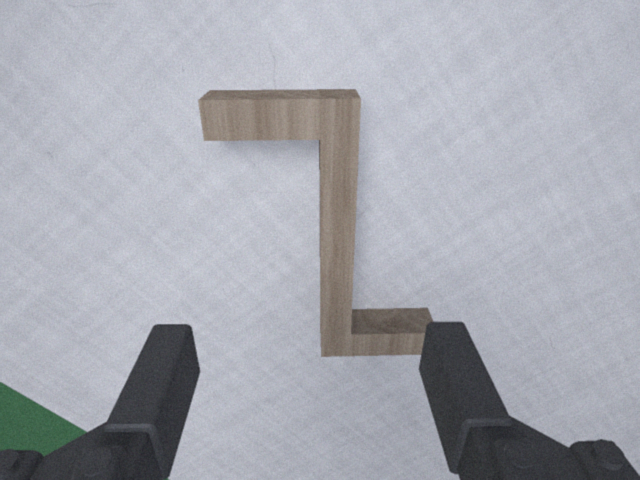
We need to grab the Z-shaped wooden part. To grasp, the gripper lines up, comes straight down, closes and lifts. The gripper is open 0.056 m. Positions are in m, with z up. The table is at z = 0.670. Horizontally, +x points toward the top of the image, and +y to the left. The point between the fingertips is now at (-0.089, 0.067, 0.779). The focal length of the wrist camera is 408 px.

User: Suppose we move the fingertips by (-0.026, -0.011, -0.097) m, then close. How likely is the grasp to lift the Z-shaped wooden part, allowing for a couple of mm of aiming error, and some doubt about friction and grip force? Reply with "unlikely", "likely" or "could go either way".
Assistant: likely

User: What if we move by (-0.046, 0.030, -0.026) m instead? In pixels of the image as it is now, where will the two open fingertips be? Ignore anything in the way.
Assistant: (149, 391) and (306, 389)

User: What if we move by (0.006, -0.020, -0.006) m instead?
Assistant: (280, 311) and (497, 309)

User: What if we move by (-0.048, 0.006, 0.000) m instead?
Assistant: (202, 465) and (384, 462)

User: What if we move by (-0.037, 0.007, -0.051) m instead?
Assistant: (222, 324) and (361, 322)

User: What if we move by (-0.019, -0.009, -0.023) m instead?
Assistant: (252, 340) and (426, 338)

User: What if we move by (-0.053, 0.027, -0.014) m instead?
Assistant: (150, 433) and (315, 431)

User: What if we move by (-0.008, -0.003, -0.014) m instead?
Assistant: (223, 333) and (417, 331)
